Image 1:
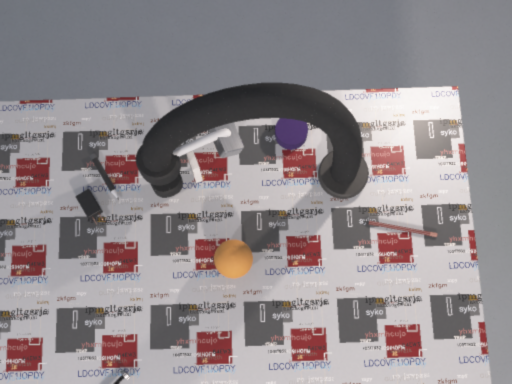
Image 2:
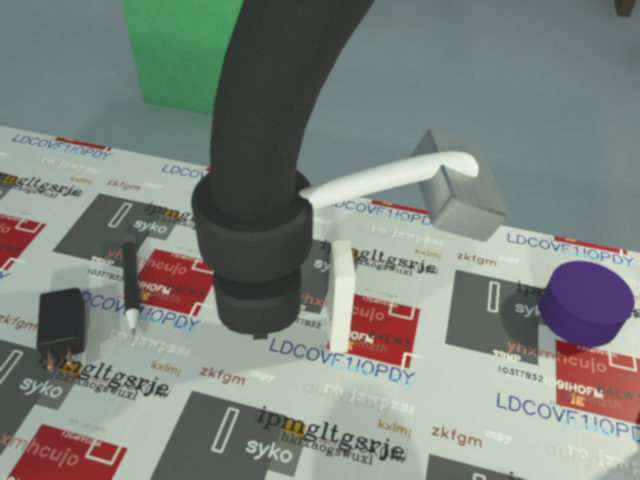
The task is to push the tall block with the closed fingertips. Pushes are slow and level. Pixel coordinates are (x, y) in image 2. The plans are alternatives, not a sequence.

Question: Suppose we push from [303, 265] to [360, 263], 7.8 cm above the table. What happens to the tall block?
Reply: It starts to tip over.

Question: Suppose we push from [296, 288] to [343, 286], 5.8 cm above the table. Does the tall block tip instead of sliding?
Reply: Yes.
